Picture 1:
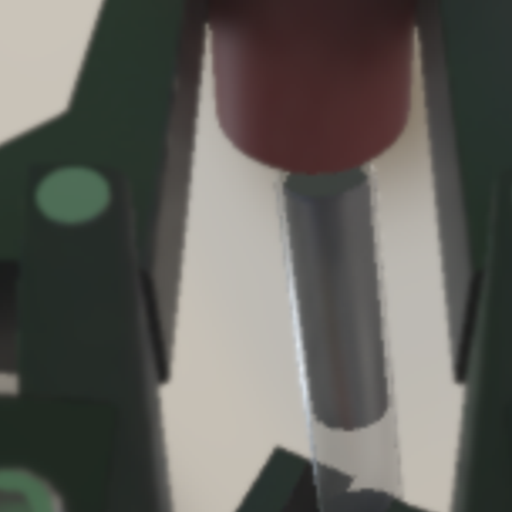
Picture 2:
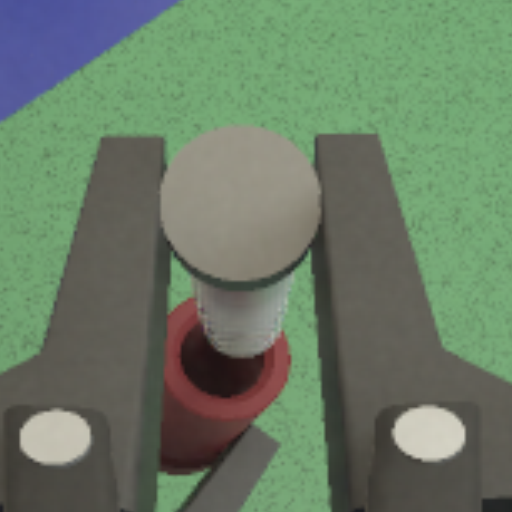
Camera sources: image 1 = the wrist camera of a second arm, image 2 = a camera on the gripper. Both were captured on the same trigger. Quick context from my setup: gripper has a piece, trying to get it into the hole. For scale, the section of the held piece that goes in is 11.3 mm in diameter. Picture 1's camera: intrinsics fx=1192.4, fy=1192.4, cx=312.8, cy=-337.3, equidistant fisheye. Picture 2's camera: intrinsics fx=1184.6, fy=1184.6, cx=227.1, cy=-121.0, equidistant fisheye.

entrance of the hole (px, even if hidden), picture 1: (312, 106)
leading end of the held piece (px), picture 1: (324, 171)
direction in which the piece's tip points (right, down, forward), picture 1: [-0.09, -0.99, -0.14]
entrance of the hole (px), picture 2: (224, 354)
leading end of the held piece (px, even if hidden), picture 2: (242, 317)
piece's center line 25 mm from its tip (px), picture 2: (241, 286)
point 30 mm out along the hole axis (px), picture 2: (277, 287)
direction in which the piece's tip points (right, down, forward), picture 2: [0.01, 0.50, 0.87]
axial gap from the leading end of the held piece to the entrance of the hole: 12 mm
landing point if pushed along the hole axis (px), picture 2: (223, 342)
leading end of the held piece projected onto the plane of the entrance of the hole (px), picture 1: (324, 96)
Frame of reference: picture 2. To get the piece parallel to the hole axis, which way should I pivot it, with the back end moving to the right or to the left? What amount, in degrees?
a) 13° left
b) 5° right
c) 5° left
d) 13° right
d
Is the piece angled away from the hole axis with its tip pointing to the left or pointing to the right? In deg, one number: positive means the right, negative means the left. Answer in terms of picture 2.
13
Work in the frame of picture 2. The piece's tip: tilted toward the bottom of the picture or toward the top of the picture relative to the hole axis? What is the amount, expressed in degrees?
10° up
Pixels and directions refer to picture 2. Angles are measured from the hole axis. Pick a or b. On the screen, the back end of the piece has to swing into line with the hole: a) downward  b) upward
b
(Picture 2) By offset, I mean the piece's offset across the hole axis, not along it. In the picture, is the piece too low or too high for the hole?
It's too high in the picture.
